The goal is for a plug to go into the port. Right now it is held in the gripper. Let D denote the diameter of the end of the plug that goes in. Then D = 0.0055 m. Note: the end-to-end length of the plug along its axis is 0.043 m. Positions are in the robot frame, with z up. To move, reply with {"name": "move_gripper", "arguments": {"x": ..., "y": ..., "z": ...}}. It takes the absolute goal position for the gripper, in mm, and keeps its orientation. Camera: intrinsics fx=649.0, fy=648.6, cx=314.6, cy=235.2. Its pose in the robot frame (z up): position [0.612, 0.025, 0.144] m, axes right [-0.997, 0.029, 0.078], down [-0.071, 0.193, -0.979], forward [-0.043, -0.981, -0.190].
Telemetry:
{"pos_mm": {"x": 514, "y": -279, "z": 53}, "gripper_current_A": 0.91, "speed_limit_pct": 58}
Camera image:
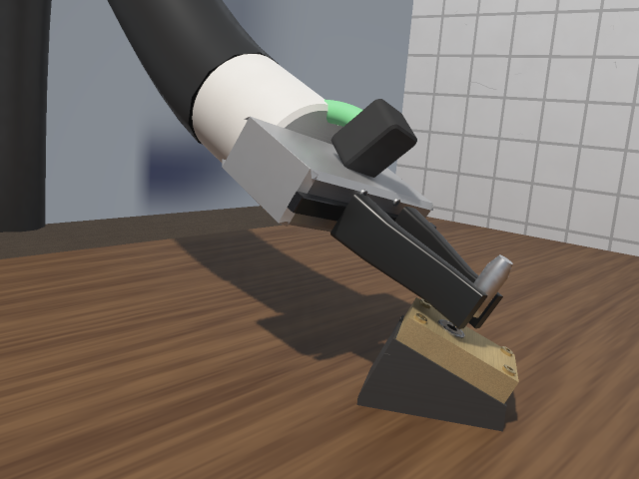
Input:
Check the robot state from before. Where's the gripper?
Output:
{"x": 514, "y": -279, "z": 53}
